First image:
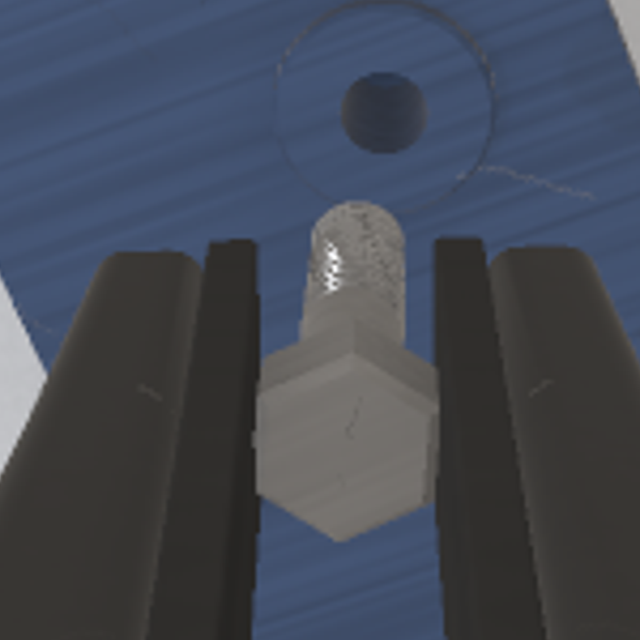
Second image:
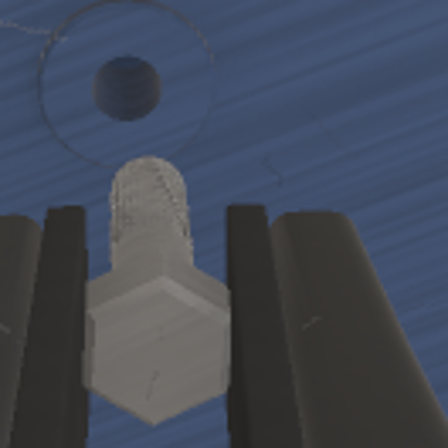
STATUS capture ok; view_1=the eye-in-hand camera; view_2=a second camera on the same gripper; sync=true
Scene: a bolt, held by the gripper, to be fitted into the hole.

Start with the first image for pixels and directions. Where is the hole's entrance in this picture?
(384, 113)
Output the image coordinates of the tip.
(358, 243)
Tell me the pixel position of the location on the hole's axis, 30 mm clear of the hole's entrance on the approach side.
(376, 356)
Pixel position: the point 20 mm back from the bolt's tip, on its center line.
(345, 452)
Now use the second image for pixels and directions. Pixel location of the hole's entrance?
(126, 88)
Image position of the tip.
(147, 189)
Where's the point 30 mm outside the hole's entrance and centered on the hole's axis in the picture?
(133, 281)
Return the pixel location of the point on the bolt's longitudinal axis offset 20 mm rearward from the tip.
(158, 354)
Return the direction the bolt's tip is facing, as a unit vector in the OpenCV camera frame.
[-0.05, -0.24, 0.97]
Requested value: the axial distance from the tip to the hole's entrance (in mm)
18.0 mm
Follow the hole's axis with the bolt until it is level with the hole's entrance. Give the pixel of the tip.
(141, 87)
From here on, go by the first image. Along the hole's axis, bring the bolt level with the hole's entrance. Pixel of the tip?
(365, 114)
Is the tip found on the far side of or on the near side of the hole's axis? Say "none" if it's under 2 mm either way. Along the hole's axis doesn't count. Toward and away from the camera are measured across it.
none
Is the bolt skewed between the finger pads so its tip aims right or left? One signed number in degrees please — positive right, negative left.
2
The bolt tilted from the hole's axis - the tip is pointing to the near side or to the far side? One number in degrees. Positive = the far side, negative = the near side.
0
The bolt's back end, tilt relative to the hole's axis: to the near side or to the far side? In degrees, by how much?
0°
